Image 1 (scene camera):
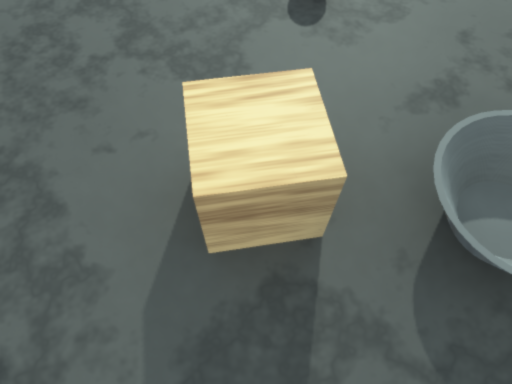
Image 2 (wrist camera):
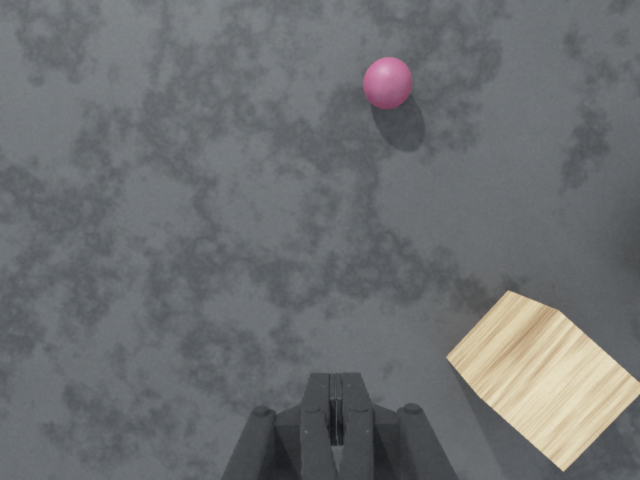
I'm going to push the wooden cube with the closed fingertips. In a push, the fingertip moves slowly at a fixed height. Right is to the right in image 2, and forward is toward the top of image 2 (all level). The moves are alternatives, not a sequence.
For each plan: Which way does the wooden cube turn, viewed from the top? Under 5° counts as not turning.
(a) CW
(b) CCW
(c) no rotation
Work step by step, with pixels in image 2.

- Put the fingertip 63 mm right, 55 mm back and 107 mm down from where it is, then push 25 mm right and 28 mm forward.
Center of mass: (532, 370)
Path: (432, 408) to (472, 365)
Looking along the push, its line passes 21 mm left of the center of mass.
Pushing on the left turns it clockwise.
Answer: a

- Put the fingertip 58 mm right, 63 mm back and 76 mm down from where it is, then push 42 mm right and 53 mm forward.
Center of mass: (532, 370)
Path: (435, 447) to (512, 356)
Looking along the push, its line passes 23 mm left of the center of mass.
Pushing on the left turns it clockwise.
Answer: a
